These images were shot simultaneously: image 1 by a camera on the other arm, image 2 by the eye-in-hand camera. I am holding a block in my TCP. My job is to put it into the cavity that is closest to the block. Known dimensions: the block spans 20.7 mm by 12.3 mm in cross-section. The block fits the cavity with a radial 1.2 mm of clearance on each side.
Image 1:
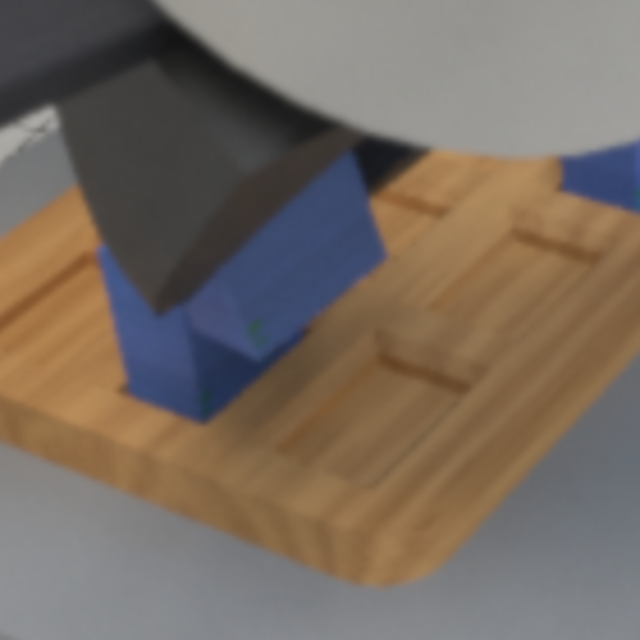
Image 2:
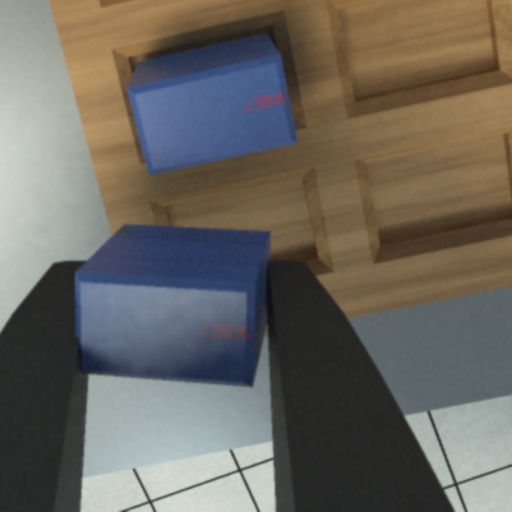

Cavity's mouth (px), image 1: (372, 404)
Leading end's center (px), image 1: (293, 297)
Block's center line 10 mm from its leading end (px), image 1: (266, 229)
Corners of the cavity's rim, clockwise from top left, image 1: (268, 438), (376, 339), (472, 371), (367, 475)
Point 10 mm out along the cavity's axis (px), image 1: (364, 339)
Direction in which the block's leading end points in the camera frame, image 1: [0.22, 0.70, 0.68]
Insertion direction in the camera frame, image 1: [0.04, 0.75, 0.66]
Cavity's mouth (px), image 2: (243, 237)
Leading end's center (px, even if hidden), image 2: (197, 268)
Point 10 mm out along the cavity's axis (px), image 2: (246, 260)
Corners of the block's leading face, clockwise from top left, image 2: (131, 228), (264, 235), (263, 308), (131, 299)
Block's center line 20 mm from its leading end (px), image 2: (169, 317)
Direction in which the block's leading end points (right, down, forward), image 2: [0.17, -0.18, 0.97]
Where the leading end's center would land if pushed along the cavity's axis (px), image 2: (196, 222)
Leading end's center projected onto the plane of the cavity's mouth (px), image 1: (312, 425)
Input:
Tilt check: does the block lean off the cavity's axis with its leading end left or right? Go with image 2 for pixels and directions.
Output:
Right
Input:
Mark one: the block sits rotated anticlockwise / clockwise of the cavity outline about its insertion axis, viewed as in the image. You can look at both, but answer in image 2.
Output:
clockwise
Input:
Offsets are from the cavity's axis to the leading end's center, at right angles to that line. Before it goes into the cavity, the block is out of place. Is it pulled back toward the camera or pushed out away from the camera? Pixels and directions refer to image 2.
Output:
Pulled back
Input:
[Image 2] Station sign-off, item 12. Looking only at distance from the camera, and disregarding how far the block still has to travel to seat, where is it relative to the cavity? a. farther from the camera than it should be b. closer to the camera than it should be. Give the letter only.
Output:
b
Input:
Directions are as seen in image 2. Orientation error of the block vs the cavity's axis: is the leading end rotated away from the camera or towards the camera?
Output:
Away
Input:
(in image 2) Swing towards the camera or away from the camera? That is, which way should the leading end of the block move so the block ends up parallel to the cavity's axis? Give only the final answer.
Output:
Towards
